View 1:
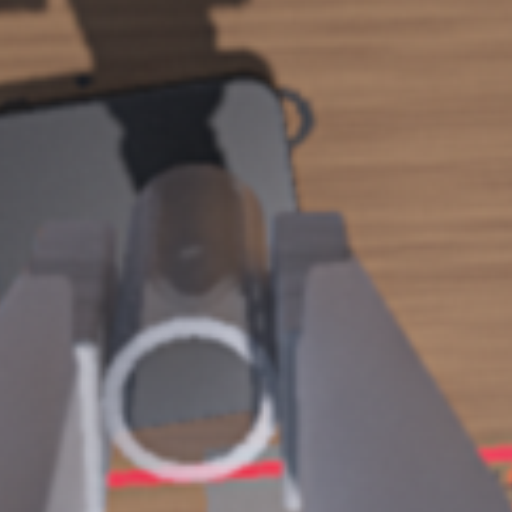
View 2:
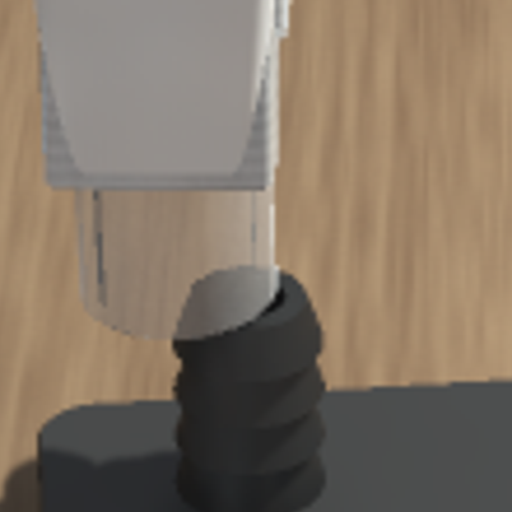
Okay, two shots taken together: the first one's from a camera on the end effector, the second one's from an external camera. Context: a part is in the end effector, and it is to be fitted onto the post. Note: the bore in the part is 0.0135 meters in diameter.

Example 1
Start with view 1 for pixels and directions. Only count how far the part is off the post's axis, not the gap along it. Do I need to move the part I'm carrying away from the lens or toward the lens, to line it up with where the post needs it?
I need to move it away from the lens.
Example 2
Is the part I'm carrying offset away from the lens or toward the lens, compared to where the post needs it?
It's offset toward the lens.
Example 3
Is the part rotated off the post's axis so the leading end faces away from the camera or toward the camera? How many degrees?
Away, 1°
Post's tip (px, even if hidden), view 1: x=194, y=272
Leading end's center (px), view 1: x=197, y=228
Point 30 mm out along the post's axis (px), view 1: x=190, y=388
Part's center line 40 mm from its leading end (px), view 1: x=192, y=376
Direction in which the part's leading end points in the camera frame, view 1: [-0.10, -0.24, 0.96]
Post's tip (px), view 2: x=247, y=297
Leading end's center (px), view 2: x=178, y=290
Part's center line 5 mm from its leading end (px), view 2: x=176, y=239
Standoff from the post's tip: 0.3 mm
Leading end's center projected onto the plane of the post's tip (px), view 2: x=178, y=293
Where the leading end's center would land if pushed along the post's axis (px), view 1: x=197, y=227
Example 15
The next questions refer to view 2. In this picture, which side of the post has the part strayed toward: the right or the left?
It has strayed toward the left.
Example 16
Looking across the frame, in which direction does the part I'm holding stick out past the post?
To the left.
